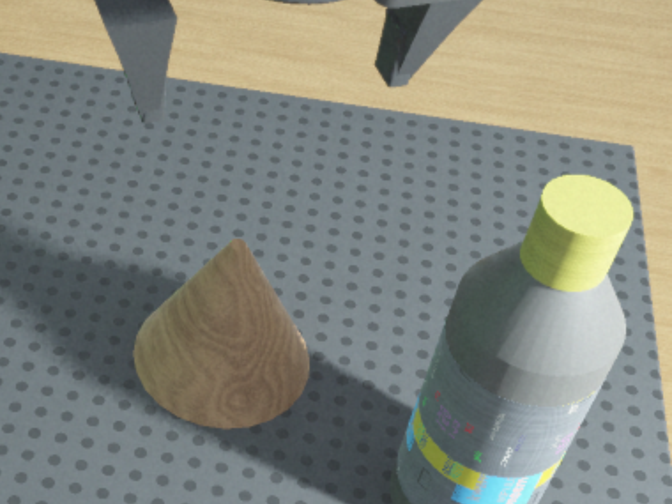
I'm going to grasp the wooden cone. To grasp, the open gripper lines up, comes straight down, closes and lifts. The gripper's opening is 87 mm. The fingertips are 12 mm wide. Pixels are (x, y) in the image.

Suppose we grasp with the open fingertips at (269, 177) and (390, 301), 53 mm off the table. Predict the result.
The fingers miss it, and close on air.
